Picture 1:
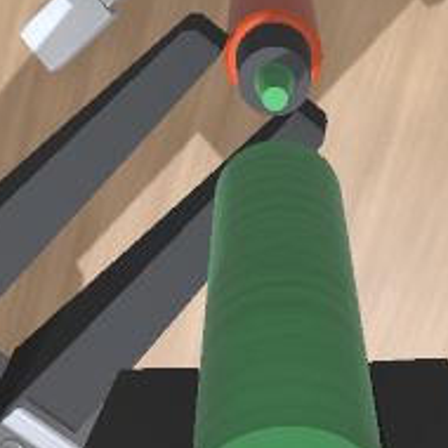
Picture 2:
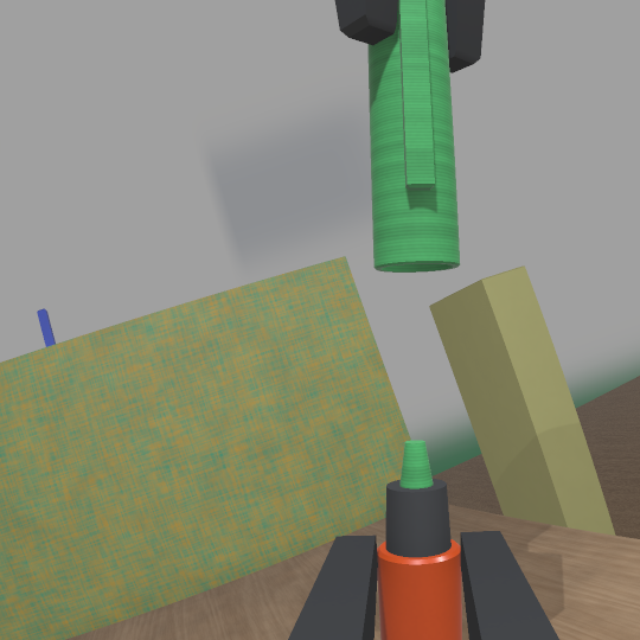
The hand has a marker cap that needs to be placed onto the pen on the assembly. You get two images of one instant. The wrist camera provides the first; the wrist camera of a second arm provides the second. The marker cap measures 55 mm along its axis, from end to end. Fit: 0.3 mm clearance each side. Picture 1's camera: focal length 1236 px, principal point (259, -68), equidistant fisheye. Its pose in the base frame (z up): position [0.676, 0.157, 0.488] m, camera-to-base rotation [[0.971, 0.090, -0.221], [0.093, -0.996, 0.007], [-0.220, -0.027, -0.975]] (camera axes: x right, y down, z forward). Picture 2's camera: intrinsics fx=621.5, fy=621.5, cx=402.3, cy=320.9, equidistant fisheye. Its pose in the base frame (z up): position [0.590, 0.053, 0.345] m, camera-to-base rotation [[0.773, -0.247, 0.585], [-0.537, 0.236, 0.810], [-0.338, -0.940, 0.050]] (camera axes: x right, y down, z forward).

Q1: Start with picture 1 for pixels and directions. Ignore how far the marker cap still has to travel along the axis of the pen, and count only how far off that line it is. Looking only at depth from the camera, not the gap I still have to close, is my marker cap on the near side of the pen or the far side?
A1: It's on the far side.
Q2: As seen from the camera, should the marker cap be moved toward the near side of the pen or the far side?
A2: near
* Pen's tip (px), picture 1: (274, 98)
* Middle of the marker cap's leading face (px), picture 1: (278, 197)
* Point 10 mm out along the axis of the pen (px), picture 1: (275, 124)
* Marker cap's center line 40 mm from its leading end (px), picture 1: (284, 392)
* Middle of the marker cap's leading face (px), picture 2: (417, 268)
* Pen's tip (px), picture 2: (415, 441)
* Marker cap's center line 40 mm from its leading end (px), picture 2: (407, 40)
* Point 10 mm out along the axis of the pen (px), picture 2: (412, 380)
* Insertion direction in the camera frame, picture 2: [0.04, 1.00, -0.02]
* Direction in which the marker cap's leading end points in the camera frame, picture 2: [0.04, 1.00, -0.02]
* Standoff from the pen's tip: 28.1 mm
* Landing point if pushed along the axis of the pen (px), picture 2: (423, 443)
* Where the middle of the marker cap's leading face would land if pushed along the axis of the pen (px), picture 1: (275, 112)
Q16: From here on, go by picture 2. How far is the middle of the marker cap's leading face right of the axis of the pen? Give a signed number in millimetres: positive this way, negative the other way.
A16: 1.3
